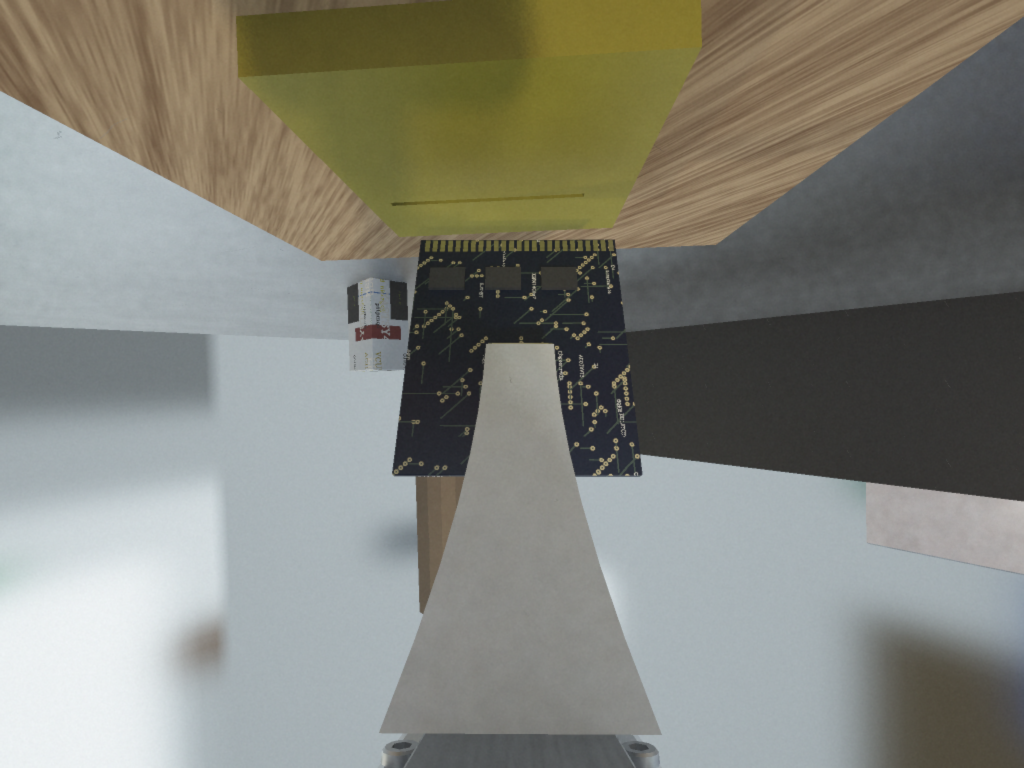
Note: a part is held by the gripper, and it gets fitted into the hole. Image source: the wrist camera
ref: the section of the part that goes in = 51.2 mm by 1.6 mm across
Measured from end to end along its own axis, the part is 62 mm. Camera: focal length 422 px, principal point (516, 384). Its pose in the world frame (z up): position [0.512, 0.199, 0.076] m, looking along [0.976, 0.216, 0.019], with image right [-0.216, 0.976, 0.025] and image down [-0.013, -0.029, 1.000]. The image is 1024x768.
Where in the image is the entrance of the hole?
(486, 199)
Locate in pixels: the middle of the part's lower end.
(517, 241)
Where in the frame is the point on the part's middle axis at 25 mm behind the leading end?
(517, 321)
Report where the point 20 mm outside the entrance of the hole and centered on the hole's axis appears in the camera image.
(488, 275)
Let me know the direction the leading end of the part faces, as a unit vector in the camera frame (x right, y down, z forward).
[0.00, -0.91, 0.41]
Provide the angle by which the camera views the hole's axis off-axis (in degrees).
67 deg
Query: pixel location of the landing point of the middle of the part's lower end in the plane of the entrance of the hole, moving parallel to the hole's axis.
(516, 198)
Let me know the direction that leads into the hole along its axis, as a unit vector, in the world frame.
[0.00, 0.00, -1.00]
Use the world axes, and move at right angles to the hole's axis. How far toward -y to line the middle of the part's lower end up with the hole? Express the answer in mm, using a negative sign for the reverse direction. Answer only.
7.7
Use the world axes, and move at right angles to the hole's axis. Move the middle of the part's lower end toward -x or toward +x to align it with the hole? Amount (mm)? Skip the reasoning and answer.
+x, 2.1 mm
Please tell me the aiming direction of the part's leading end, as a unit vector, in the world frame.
[0.41, 0.12, -0.90]
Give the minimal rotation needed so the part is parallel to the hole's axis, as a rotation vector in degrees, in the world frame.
[-7, 24, 0]
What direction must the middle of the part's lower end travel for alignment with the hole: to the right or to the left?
Left
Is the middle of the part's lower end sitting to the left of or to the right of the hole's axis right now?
Right
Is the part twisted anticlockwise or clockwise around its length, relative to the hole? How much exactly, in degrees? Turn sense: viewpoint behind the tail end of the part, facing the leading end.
Clockwise, 3 deg
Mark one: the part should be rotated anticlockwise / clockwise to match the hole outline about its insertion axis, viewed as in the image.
anticlockwise
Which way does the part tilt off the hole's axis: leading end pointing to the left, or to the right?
Right
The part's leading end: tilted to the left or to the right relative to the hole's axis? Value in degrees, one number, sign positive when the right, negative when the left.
2
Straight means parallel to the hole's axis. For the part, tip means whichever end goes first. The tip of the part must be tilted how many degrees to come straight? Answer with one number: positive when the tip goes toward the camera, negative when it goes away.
+25°
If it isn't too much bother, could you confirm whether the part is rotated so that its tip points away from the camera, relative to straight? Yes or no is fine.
Yes
